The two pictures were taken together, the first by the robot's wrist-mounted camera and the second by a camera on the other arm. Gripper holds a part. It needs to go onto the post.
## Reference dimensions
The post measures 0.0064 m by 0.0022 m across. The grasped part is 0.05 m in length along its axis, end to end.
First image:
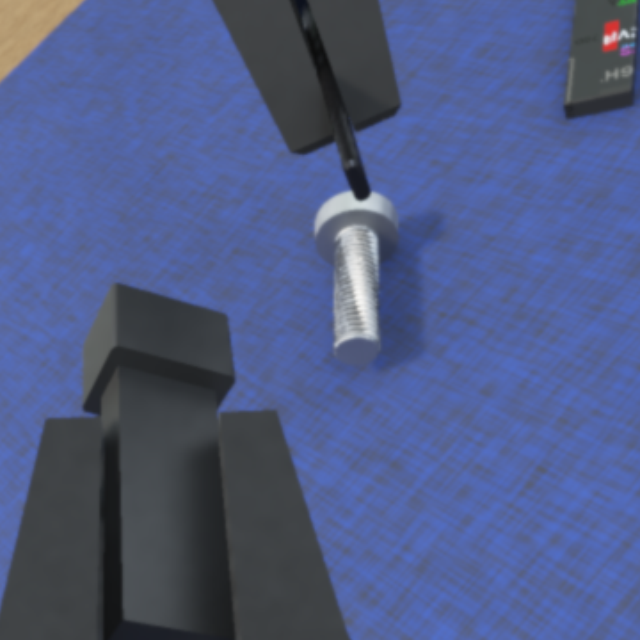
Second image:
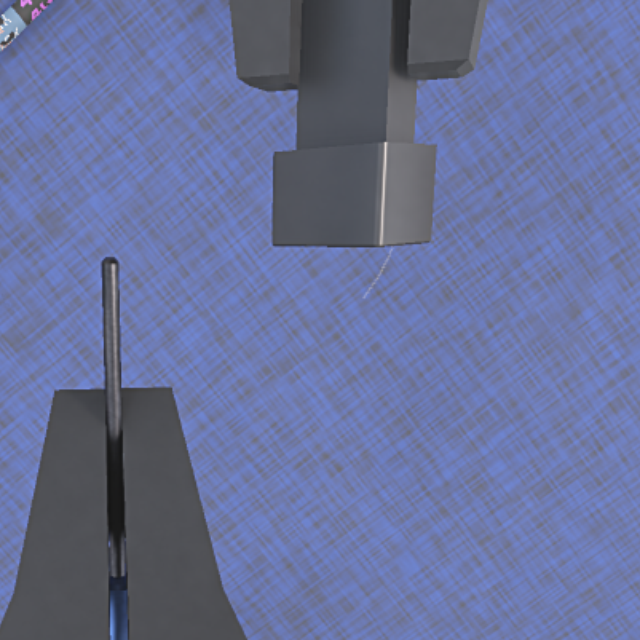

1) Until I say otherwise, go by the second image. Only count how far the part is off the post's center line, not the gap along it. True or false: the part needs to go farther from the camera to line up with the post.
False

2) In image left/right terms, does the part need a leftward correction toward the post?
Yes
